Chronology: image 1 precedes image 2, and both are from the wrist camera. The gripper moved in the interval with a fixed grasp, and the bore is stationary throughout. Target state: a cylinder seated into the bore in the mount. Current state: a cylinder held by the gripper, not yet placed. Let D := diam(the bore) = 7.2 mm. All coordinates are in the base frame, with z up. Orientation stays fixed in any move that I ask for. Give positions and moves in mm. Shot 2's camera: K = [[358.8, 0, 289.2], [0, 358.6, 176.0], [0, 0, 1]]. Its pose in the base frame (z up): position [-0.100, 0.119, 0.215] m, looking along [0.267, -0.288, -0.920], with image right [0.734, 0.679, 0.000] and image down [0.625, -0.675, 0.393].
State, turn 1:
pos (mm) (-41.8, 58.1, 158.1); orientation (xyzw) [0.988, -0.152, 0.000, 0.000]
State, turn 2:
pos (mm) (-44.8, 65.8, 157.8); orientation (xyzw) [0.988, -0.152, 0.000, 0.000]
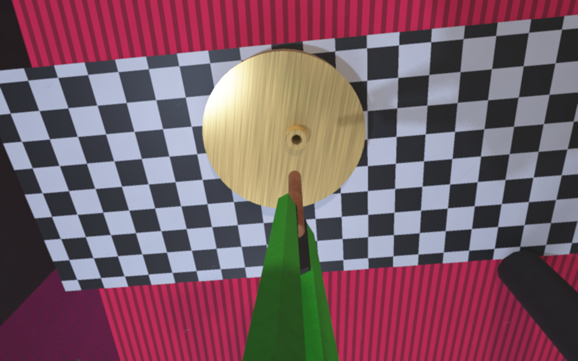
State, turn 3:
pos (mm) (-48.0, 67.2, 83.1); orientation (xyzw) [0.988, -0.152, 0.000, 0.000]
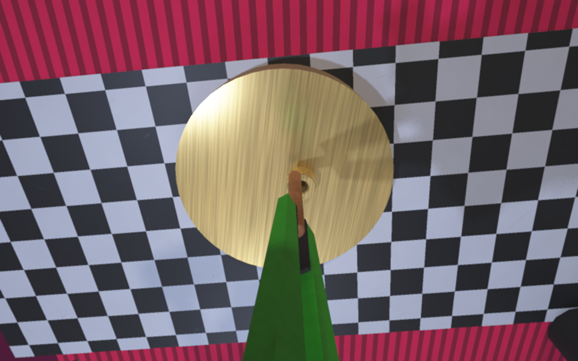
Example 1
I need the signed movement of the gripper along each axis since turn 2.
(-3.2, 1.4, -74.7)

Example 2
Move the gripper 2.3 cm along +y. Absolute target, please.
(-48.0, 90.2, 83.1)

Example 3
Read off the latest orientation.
[0.988, -0.152, 0.000, 0.000]
